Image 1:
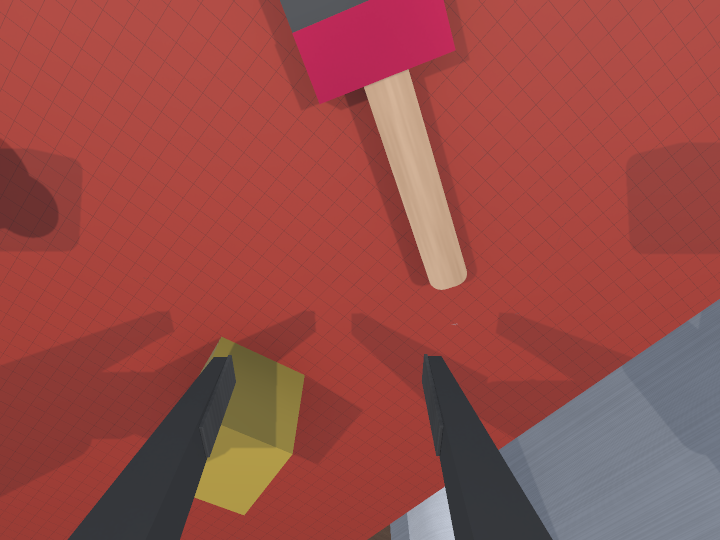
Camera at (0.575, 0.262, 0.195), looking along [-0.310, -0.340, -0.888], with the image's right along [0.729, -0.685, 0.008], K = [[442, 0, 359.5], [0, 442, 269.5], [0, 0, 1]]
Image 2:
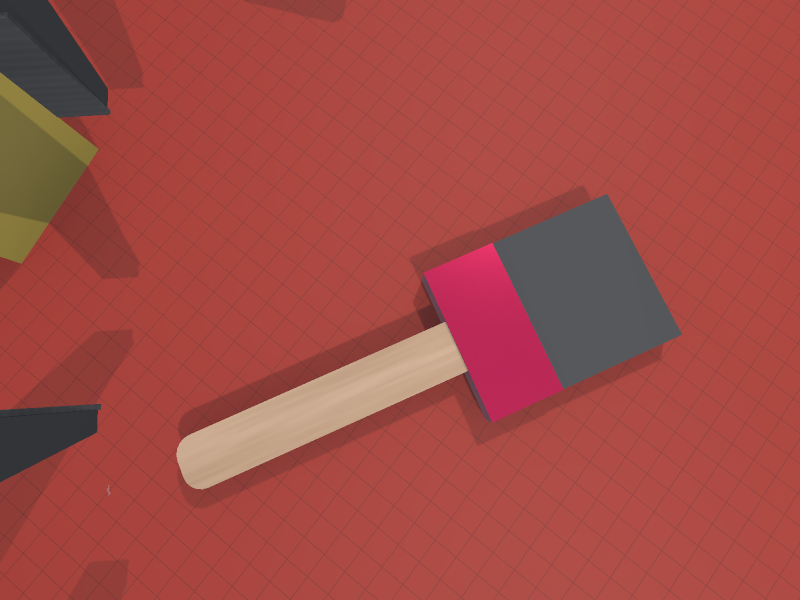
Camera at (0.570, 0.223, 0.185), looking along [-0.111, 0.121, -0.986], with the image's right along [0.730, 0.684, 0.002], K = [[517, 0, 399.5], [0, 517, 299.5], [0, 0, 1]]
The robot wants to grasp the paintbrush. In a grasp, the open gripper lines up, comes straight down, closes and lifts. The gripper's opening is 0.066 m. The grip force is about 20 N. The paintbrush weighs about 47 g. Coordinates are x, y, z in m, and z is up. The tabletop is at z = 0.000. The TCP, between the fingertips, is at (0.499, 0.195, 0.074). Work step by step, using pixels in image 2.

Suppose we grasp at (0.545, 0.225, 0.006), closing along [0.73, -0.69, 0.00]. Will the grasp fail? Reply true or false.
Open fingertips: (345, 241) and (354, 430)
Their height above the table: 0.006 m
Way in: clear.
The fingers overlap it by 0.006 m from their tips.
Width at the pads: 0.018 m
Once gripped, the pads press on it head-on.
Weight: about 47 g
Center of mass: (468, 341), 0.044 m horizontally from the middle of where it's gripped
The pads can hold that.
Answer: false
